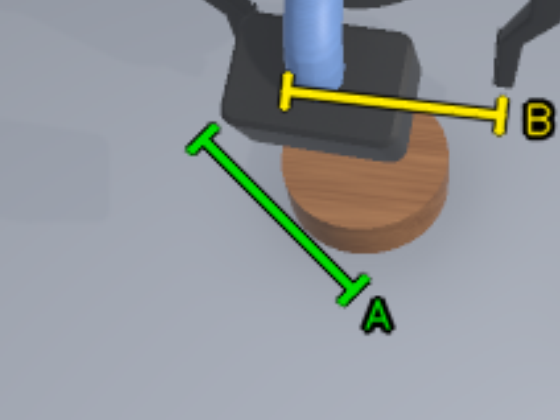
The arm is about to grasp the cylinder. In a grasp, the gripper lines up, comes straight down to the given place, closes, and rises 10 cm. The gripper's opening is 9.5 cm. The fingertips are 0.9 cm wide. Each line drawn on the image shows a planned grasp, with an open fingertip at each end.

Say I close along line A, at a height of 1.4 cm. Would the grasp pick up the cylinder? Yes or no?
No
